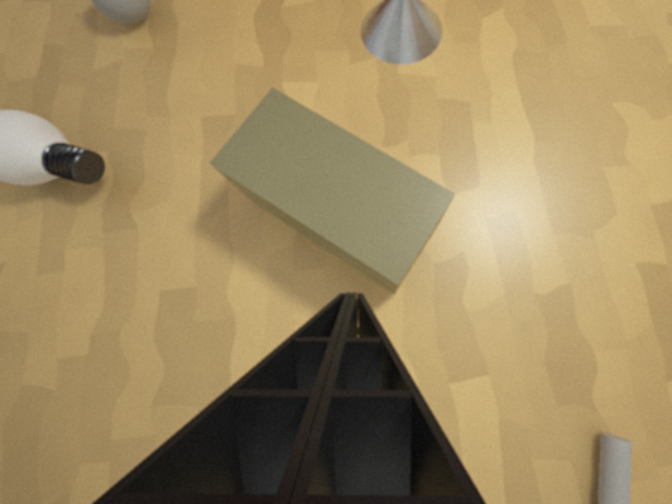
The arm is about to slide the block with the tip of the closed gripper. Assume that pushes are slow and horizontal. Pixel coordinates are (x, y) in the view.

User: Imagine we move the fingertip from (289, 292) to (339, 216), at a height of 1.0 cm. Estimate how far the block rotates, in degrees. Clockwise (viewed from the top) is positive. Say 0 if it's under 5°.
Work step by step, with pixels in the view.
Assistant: In the view, it goes mostly up.
The center of mass is at (338, 198). Projected to the push's height, it's at (342, 209).
The push's line passes through the center of mass.
Pushing up, through the center of mass, slides it with almost no turn.
Answer: 0
